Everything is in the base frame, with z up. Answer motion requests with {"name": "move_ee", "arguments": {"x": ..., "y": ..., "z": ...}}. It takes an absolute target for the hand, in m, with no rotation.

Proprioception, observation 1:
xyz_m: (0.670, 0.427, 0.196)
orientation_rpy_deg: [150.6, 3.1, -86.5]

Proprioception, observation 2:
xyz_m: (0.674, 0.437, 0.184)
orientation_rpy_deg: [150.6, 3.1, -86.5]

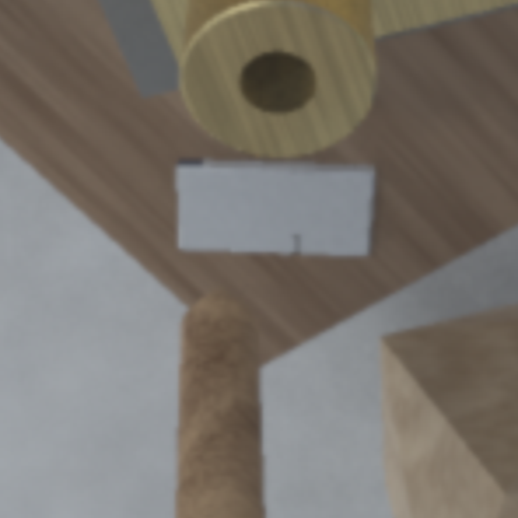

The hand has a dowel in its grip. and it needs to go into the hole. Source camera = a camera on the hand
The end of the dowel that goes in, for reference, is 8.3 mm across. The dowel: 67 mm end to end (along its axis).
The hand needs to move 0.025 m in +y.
{"name": "move_ee", "arguments": {"x": 0.674, "y": 0.462, "z": 0.184}}
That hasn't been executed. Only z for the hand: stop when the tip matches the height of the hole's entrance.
{"name": "move_ee", "arguments": {"x": 0.674, "y": 0.437, "z": 0.171}}
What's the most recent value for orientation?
[150.6, 3.1, -86.5]
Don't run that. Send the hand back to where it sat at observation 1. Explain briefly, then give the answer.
Now at (0.674, 0.437, 0.184)
Move by (-0.004, -0.010, 0.012)
x: 0.674 - 0.004 = 0.670
y: 0.437 - 0.010 = 0.427
z: 0.184 + 0.012 = 0.196
=> {"name": "move_ee", "arguments": {"x": 0.670, "y": 0.427, "z": 0.196}}
